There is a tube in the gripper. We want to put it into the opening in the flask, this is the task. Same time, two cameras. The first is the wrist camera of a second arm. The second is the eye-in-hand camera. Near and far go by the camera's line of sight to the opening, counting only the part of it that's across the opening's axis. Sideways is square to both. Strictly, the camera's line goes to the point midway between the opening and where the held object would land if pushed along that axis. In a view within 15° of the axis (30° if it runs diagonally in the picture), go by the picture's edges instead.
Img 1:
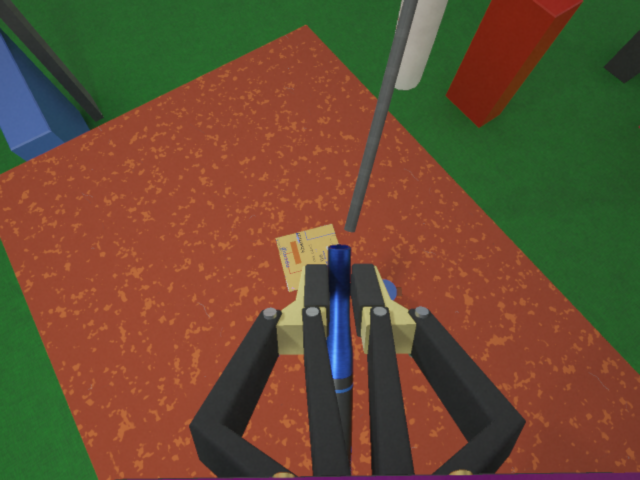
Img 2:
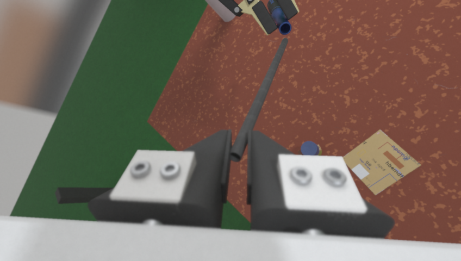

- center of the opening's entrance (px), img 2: (285, 28)

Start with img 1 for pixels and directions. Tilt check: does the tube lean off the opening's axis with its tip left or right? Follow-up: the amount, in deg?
13° left

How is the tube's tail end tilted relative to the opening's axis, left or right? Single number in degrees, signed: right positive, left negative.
13

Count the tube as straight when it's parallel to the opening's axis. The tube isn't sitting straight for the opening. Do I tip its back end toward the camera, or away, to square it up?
Away

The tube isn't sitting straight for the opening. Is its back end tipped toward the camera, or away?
Toward
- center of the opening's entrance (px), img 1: (339, 246)
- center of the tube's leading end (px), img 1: (349, 230)
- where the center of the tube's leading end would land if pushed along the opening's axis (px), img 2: (284, 39)
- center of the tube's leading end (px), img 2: (285, 40)

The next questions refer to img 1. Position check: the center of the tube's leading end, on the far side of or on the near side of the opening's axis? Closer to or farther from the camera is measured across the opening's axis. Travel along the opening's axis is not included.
far side

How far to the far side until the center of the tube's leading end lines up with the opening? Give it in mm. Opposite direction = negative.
-8
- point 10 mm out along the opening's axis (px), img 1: (339, 224)
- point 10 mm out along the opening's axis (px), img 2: (286, 31)
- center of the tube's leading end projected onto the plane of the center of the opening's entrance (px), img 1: (349, 243)

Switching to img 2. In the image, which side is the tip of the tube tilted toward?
Right
